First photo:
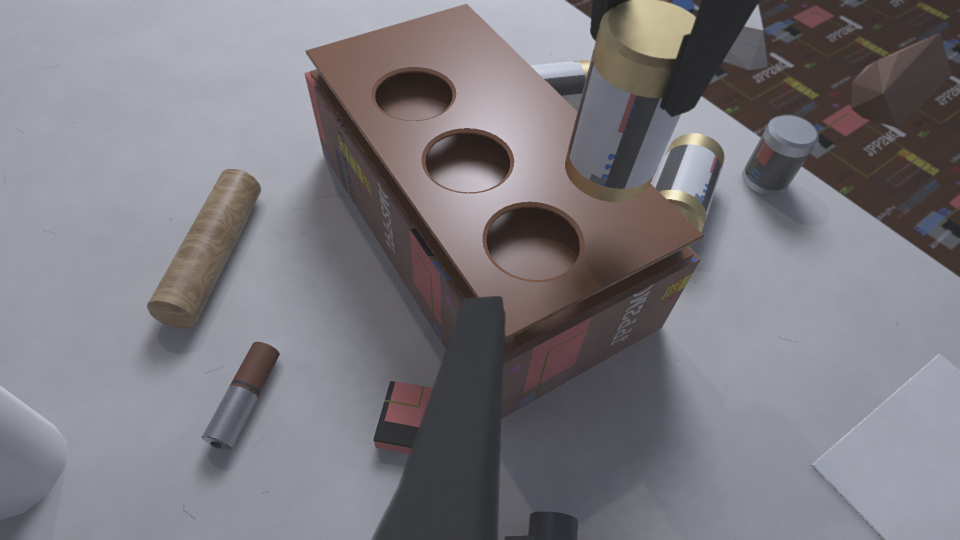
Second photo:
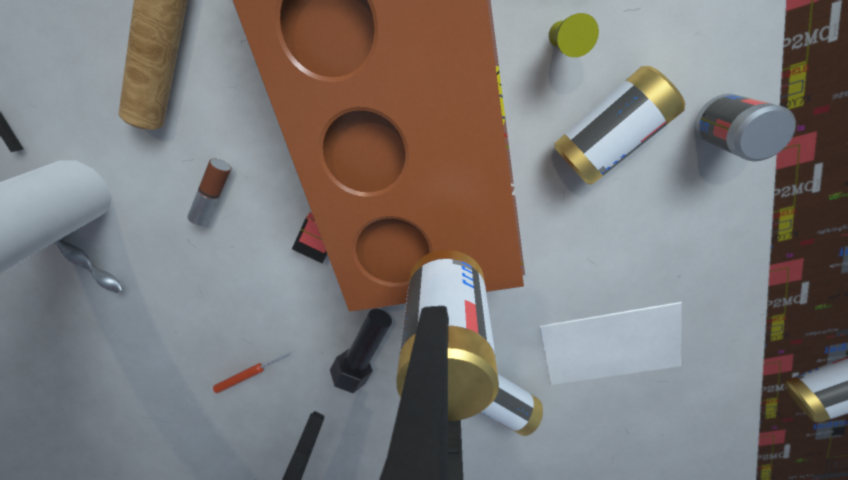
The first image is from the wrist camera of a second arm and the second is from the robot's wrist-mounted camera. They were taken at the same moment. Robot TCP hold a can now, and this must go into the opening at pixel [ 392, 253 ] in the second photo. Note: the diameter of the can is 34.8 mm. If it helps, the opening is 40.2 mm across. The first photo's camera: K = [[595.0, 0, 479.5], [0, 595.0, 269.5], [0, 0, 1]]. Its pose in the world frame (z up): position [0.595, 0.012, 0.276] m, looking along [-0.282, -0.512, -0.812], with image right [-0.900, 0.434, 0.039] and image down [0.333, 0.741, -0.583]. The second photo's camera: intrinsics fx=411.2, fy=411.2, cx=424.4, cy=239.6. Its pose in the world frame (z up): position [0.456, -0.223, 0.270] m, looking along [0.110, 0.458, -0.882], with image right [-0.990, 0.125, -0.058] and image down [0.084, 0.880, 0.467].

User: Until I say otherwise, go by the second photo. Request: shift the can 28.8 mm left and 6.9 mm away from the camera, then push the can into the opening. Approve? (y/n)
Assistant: Yes. It's already straight, so go ahead.
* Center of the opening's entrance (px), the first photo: (533,239)
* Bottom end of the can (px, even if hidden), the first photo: (607,172)
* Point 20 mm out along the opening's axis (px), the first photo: (539,208)
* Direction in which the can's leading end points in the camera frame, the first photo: [-0.06, 0.56, 0.82]
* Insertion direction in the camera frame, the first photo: [-0.04, 0.58, 0.81]
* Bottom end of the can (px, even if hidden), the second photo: (446,279)
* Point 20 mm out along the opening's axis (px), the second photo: (387,272)
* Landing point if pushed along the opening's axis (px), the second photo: (447,249)
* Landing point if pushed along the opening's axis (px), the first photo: (593,219)
